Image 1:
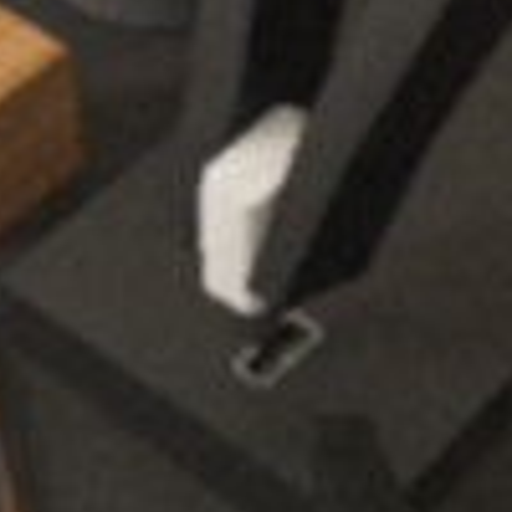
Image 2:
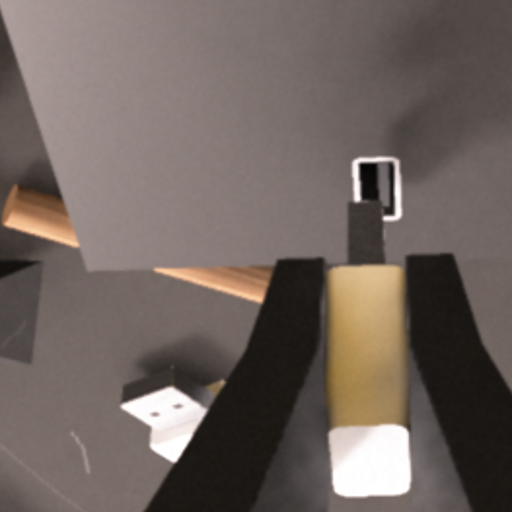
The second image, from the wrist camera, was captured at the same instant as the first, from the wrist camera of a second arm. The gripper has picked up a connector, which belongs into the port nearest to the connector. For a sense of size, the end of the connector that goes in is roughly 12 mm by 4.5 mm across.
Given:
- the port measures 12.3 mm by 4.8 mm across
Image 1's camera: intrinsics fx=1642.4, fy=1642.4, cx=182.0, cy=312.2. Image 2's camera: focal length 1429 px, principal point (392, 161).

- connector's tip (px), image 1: (270, 317)
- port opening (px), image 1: (277, 349)
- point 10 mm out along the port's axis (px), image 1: (277, 306)
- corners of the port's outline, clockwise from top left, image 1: (237, 366), (291, 315), (316, 332), (263, 383)
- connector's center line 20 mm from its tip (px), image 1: (269, 225)
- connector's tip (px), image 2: (366, 227)
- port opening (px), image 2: (377, 189)
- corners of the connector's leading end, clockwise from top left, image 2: (347, 200), (382, 199), (385, 253), (351, 254)
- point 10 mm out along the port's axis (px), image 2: (378, 250)
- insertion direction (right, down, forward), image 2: [-0.02, -0.78, 0.63]
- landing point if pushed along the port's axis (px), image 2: (366, 189)
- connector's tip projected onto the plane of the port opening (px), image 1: (270, 343)
